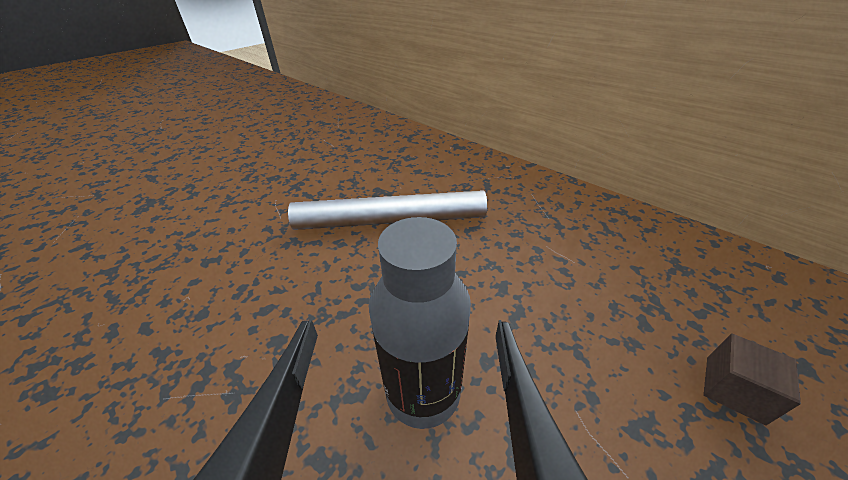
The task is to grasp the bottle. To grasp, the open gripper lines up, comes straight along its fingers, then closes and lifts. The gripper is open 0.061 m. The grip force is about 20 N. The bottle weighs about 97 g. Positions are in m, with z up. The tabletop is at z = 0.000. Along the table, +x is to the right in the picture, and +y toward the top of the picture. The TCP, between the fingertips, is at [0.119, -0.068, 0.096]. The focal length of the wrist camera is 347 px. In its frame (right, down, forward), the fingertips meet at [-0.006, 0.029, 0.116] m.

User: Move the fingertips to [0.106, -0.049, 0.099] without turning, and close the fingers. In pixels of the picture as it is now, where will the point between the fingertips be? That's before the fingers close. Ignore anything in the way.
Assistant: [372, 278]

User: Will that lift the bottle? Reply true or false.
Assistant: false
